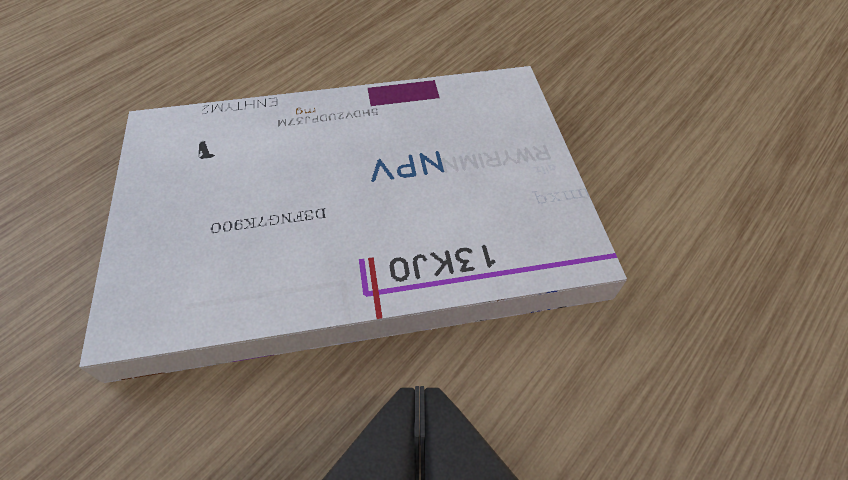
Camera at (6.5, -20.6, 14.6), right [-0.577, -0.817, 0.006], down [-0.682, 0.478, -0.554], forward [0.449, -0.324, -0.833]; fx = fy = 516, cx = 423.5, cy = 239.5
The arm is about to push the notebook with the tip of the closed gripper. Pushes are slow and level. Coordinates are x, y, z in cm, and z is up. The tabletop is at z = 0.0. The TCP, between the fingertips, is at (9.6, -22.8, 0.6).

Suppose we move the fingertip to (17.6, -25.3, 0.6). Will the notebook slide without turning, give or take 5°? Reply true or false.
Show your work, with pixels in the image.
The push goes from (419, 410) to (348, 178).
In the image, it goes mostly up.
The center of mass is at (352, 198).
The push's line passes through the center of mass.
Pushing up, through the center of mass, slides it with almost no turn.
Answer: true

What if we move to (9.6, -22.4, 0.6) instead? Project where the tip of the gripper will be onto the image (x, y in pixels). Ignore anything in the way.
(408, 418)
